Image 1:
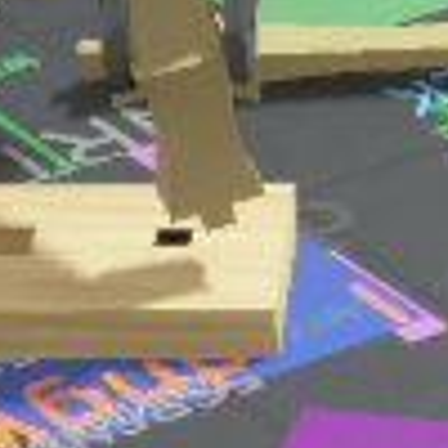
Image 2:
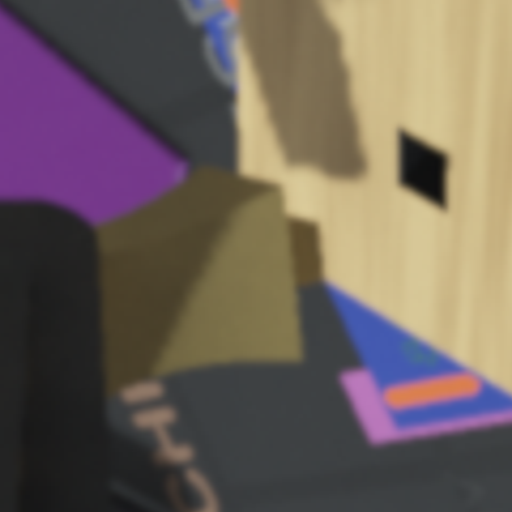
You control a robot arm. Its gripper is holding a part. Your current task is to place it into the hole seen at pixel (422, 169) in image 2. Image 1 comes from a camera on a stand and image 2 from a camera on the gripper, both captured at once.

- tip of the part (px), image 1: (217, 220)
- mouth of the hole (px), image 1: (173, 238)
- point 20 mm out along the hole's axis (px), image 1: (163, 109)
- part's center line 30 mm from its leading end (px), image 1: (172, 36)
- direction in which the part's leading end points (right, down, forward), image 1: [0.17, 0.80, 0.58]
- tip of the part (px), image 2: (305, 244)
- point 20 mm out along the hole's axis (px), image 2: (223, 280)
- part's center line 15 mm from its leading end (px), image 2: (143, 294)
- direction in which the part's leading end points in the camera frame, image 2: [0.84, -0.27, 0.48]
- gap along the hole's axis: 6 mm
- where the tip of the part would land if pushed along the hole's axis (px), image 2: (362, 213)
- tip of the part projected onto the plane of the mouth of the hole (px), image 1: (220, 259)
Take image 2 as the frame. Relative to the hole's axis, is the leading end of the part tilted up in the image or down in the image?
down
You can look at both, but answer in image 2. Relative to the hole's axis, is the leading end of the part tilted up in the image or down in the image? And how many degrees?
down, 10 deg
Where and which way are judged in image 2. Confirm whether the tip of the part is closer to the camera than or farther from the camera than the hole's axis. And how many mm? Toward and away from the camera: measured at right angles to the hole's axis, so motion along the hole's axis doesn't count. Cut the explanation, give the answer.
farther, 10 mm
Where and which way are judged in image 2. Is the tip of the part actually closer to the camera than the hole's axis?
no
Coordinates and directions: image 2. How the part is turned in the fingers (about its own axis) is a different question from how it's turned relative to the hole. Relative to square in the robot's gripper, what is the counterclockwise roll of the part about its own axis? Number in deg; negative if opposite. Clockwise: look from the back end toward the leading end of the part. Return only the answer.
18
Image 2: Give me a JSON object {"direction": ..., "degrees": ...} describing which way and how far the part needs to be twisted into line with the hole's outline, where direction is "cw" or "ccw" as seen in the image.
{"direction": "cw", "degrees": 18}
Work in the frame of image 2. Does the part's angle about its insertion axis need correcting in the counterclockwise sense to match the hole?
No.
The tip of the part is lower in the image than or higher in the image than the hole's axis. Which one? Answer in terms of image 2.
lower
